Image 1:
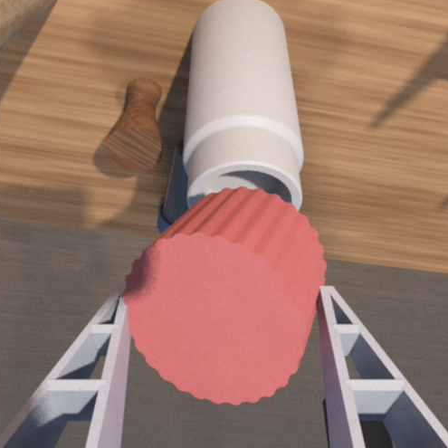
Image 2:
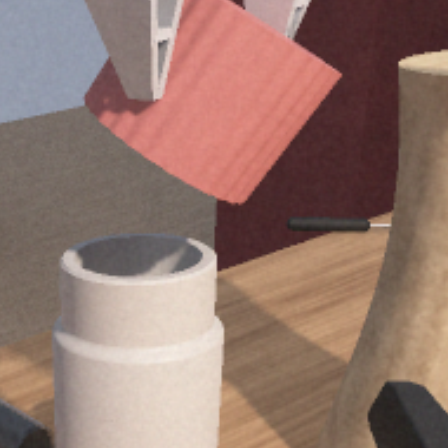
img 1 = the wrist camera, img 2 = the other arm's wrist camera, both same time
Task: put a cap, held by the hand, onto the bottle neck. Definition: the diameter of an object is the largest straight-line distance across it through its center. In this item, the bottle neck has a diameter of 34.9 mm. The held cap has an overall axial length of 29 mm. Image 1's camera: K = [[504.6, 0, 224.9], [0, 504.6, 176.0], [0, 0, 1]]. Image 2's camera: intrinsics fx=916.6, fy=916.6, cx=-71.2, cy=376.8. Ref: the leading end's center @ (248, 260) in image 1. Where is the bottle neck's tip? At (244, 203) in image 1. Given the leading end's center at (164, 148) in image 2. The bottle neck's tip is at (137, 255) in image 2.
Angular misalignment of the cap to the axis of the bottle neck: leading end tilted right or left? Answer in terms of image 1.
right
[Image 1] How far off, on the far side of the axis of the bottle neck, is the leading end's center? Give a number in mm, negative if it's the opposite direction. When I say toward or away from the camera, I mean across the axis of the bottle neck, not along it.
-6.5
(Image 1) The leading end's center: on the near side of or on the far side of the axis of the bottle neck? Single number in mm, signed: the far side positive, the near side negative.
-6.5
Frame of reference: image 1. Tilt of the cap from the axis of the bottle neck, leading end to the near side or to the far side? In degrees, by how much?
30° to the far side
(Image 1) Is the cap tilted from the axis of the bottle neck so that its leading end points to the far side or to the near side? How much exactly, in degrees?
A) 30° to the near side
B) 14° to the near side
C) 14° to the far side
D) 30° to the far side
D
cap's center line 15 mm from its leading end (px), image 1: (230, 288)
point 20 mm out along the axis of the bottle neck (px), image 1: (246, 258)
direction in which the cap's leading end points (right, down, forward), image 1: [0.32, -0.29, 0.90]
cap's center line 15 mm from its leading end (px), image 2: (208, 84)
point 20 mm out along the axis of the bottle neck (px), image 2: (138, 167)
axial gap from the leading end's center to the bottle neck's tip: 24.9 mm
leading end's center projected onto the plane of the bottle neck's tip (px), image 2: (161, 260)
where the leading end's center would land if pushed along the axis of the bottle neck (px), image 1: (245, 188)
